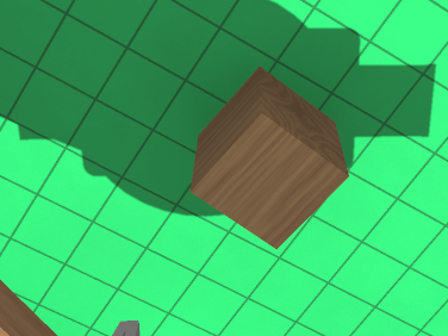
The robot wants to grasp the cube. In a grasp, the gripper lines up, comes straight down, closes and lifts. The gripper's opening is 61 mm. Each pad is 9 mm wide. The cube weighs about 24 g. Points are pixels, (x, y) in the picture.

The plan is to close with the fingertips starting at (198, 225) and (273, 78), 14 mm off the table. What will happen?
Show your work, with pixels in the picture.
Way in: clear.
The fingers overlap it by 20 mm from their tips.
Width at the pads: 35 mm
Once gripped, the pads press on it head-on.
Weight: about 24 g
Center of mass: (267, 154), 10 mm horizontally from the middle of where it's gripped
The pads can hold that.
Answer: It's held firmly, and lifts cleanly.
